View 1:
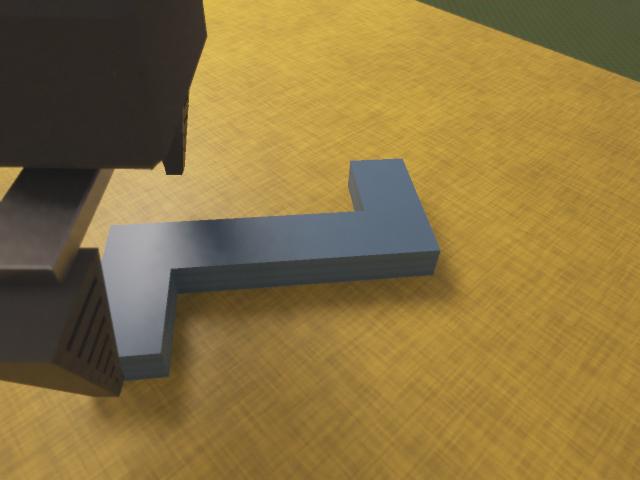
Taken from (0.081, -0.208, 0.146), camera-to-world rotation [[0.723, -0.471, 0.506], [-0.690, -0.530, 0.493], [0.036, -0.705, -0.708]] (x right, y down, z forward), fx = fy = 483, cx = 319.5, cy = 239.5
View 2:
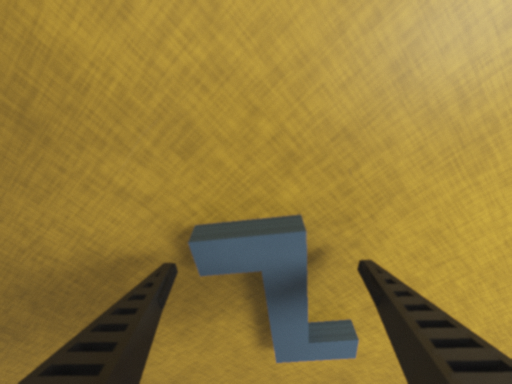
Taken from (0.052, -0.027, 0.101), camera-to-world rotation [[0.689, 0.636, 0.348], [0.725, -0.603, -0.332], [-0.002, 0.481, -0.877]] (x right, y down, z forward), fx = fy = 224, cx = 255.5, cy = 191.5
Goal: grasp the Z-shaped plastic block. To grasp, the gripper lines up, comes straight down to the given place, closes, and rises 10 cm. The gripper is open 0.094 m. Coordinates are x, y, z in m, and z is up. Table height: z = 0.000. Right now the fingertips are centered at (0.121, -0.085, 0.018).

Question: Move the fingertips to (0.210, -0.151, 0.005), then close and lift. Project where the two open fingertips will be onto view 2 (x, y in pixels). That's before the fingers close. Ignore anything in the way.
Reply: (221, 352) and (338, 351)

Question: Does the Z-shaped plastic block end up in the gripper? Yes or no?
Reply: No
